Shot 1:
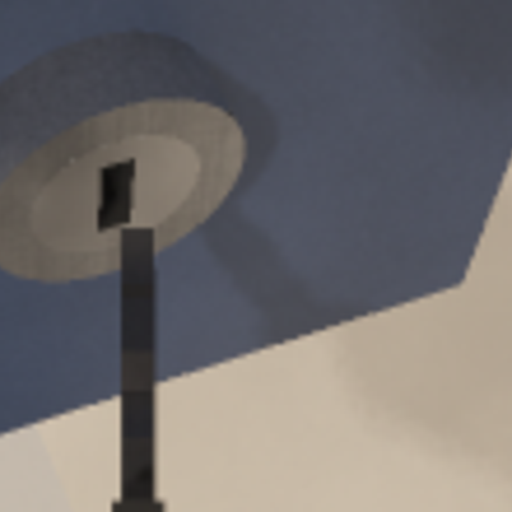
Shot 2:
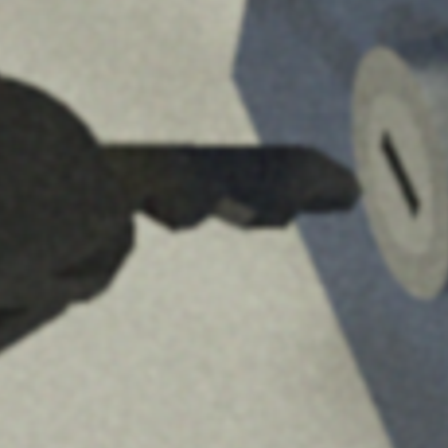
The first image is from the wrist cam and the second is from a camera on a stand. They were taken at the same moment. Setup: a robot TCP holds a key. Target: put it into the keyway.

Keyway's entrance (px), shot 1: x=115, y=195
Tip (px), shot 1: x=138, y=237
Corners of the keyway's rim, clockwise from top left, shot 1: x=100, y=167, x=135, y=157, x=130, y=221, x=97, y=231
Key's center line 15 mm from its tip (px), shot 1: x=138, y=406
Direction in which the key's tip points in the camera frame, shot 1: [0.00, -0.84, 0.54]
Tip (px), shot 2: x=352, y=190
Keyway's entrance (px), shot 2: x=400, y=174
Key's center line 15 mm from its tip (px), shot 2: x=207, y=189
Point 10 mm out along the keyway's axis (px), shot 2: x=291, y=198
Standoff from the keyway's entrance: 4.7 mm
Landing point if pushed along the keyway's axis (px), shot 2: x=403, y=179
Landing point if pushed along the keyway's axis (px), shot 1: x=116, y=190
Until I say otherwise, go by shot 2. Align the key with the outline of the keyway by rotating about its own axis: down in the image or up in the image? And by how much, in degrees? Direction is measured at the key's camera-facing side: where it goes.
2 degrees down
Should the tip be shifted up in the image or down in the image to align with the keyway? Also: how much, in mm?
0.5 mm up
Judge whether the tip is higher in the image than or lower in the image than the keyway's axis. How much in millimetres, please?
0.5 mm lower
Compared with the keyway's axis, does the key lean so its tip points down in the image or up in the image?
Down
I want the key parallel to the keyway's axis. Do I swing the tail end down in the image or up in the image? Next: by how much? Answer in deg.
10 degrees down
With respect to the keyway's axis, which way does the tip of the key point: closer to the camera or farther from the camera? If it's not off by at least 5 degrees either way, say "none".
Farther
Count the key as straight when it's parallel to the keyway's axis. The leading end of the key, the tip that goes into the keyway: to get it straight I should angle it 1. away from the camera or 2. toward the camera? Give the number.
2
